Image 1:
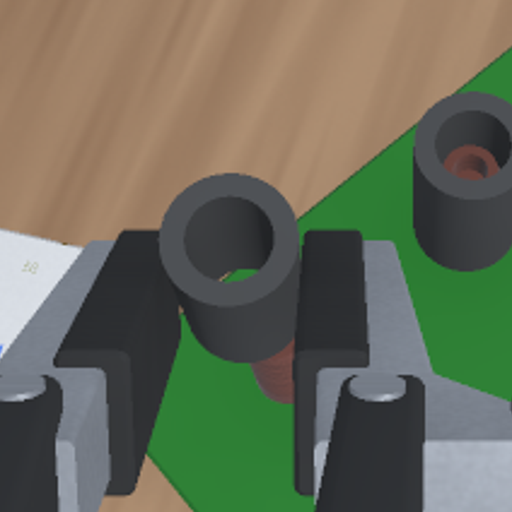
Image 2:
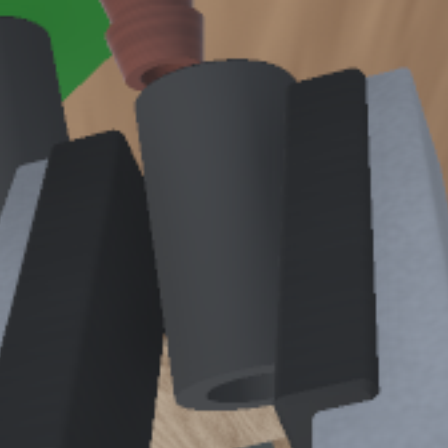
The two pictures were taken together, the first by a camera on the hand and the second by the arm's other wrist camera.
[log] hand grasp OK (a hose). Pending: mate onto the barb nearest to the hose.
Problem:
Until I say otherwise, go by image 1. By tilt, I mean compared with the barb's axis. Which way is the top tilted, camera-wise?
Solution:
Toward the camera.
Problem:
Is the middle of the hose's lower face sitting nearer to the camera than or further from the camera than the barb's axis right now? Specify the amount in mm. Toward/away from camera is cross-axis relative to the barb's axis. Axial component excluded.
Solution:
Further, 3.7 mm
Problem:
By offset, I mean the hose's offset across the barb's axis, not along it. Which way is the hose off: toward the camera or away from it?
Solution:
Away from the camera, 3.7 mm.
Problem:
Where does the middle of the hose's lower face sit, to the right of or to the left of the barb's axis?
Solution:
Left
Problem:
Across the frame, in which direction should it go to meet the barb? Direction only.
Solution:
right
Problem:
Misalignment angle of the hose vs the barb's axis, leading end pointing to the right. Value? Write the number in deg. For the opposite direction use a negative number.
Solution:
-2
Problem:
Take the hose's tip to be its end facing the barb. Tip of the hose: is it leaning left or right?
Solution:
Left.
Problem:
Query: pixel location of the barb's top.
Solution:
(275, 331)
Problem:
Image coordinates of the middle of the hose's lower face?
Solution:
(245, 305)
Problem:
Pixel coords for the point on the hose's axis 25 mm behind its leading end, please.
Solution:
(230, 243)
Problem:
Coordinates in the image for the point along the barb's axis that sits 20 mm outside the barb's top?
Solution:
(258, 278)
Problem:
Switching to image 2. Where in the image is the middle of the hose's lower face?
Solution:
(215, 94)
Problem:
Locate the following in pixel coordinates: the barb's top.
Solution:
(164, 74)
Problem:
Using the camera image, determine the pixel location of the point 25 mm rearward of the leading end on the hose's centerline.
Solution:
(258, 367)
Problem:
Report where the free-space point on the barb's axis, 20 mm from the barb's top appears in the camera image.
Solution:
(210, 291)
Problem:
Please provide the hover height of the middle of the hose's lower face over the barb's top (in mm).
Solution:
2.1 mm
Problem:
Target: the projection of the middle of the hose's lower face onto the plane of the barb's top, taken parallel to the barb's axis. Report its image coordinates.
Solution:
(211, 73)
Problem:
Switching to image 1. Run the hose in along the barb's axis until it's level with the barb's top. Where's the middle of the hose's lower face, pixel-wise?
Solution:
(247, 310)
